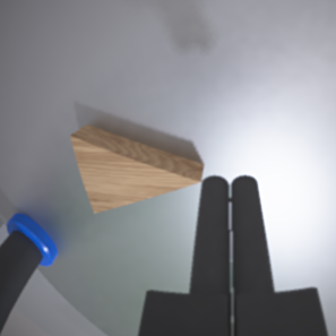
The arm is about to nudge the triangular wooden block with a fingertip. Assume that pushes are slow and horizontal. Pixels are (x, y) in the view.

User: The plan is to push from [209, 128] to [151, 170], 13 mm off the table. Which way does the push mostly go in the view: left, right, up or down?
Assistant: left

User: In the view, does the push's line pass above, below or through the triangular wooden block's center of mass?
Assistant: Below it

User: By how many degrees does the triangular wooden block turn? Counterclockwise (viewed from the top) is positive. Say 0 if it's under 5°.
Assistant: -23
